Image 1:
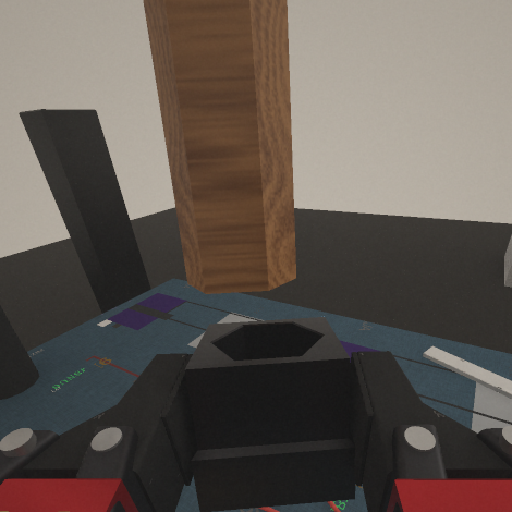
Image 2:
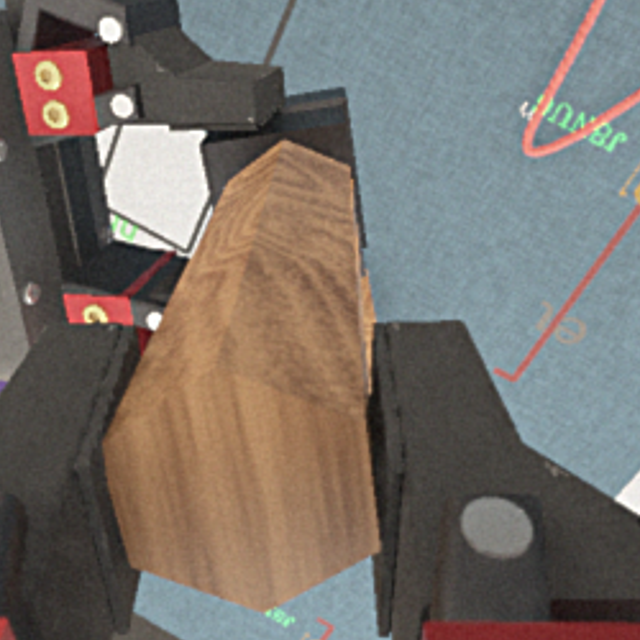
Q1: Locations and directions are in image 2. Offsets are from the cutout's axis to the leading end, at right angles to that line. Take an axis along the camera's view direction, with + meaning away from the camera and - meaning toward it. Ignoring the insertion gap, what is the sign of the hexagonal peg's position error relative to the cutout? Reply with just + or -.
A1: -
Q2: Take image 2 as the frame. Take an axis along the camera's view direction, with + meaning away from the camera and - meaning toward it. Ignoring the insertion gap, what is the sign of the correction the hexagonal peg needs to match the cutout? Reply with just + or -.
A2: +
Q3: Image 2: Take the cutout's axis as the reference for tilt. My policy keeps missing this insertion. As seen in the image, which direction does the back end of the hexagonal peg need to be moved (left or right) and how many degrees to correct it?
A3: Right, 1.7 degrees
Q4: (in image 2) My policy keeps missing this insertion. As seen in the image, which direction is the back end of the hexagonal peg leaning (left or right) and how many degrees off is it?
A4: Left, 1.7 degrees
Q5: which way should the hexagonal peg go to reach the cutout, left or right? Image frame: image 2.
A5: left
